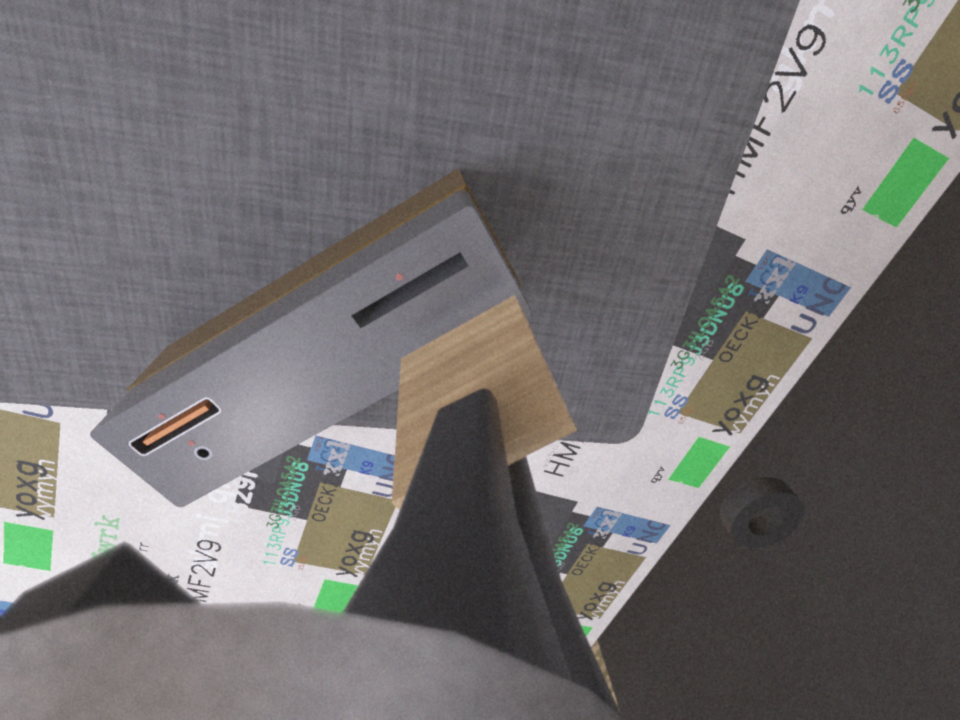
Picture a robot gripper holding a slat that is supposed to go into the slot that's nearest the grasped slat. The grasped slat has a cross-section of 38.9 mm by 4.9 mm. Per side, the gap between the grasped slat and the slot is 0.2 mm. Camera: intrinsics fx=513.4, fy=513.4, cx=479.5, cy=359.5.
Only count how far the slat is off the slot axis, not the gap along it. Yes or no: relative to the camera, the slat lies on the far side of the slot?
Yes

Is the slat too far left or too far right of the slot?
right

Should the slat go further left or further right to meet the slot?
left

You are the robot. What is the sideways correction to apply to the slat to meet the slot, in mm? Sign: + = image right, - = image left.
-14.7 mm
